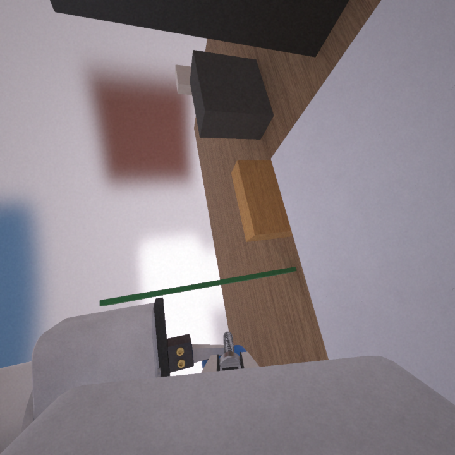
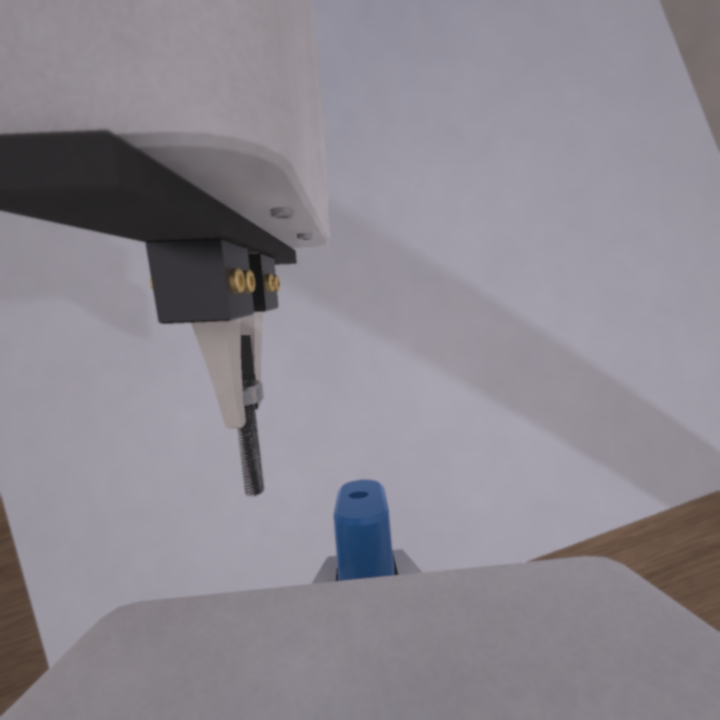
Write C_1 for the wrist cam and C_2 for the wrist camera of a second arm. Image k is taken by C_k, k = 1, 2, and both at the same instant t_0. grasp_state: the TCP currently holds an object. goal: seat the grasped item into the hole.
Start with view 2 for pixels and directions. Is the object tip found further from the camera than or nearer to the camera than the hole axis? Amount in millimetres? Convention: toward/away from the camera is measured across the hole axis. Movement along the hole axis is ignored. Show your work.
View 2: leading end at (254, 491), hole at (358, 494)
View 1: leading end at (227, 335), hole at (238, 380)
Let g be the gap along the axis, d the offset away from view 2's camera, and s the offset to the right in view 2
s ≈ -32.6 mm
In view 2 it looks 3.8 mm out along the axis: 0.95 g + 0.32 d + 0.05 s = 3.8
In view 1 it looks 7.7 mm across the axis (right is positive): 0.97 d - 0.26 s = 7.7
Solving: g = 6.0 mm, d = -0.8 mm
So: 0.8 mm nearer
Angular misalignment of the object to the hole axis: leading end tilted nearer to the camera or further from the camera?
Further
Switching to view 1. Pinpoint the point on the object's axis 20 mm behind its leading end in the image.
(229, 352)
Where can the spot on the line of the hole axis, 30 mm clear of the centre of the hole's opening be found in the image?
(257, 412)
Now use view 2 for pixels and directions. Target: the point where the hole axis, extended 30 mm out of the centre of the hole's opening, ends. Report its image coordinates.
(351, 404)
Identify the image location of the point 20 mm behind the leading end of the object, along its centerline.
(247, 431)
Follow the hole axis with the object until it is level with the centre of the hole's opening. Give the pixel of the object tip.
(256, 510)
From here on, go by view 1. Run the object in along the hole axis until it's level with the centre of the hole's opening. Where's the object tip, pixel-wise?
(225, 332)
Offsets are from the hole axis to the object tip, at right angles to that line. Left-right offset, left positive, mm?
9.3 mm
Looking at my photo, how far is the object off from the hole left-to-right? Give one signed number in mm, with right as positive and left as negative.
-9.3 mm
